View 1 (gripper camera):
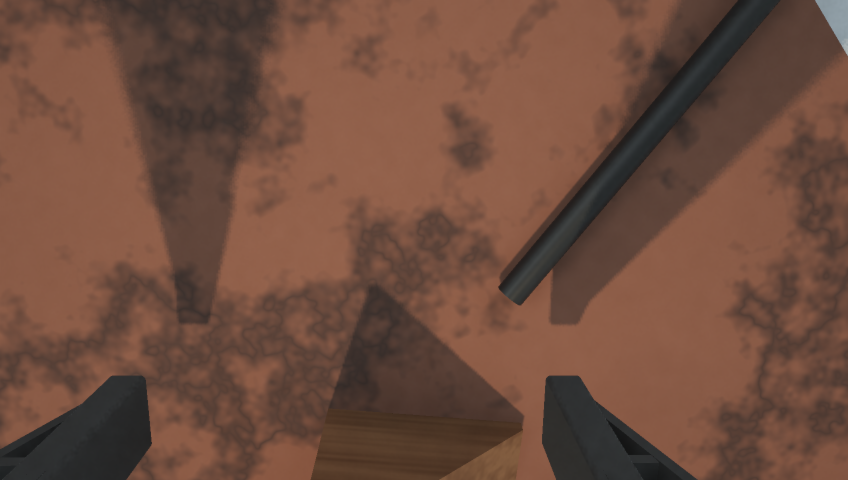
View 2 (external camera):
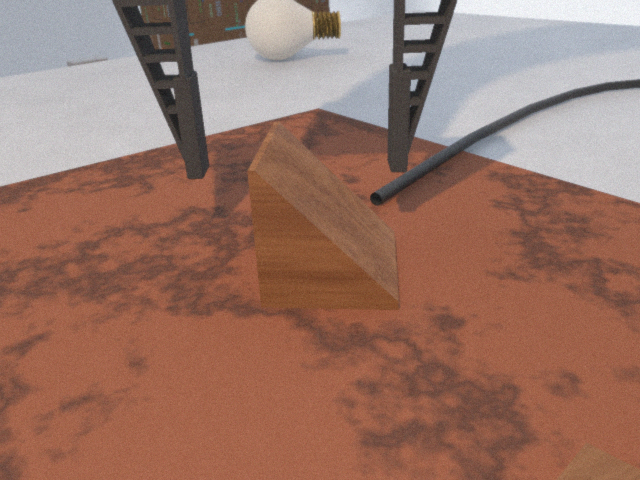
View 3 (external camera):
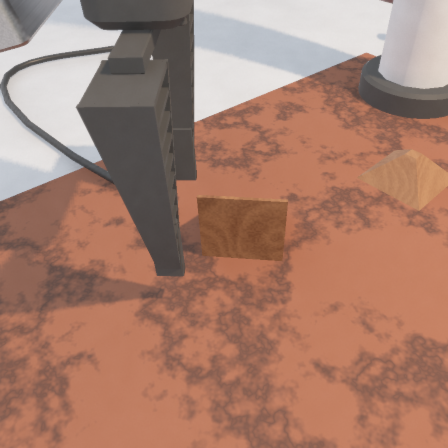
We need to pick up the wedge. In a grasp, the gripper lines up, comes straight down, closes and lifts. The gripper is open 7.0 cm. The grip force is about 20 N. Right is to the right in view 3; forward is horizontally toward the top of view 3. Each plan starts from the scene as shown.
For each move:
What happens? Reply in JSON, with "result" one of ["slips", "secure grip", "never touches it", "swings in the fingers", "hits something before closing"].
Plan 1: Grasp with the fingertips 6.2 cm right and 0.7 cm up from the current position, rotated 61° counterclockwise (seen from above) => {"result": "slips"}
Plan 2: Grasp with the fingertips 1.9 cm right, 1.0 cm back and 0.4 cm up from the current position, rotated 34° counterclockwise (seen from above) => {"result": "slips"}
